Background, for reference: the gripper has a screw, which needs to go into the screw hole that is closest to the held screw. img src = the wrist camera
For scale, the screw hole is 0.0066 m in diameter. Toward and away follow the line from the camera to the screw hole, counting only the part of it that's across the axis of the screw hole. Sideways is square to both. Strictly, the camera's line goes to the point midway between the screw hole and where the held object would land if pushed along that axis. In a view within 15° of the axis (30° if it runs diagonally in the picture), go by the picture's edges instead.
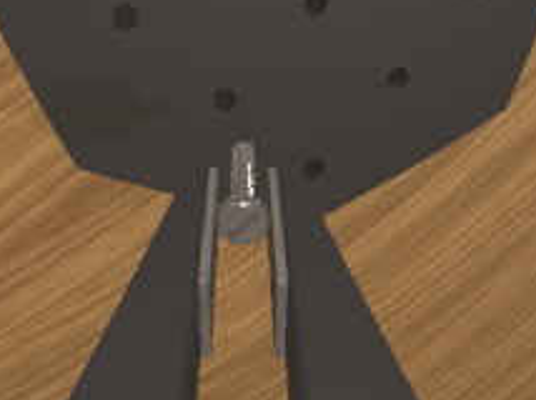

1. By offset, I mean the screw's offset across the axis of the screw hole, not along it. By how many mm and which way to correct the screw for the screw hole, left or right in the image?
1.9 mm right

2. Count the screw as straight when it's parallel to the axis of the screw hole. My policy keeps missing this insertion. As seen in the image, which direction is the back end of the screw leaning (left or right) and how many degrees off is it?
Left, 11 degrees

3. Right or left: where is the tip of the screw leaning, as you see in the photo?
right

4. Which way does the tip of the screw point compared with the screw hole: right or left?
Right

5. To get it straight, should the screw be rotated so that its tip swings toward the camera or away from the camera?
Toward the camera

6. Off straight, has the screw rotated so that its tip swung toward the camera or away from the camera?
Away from the camera
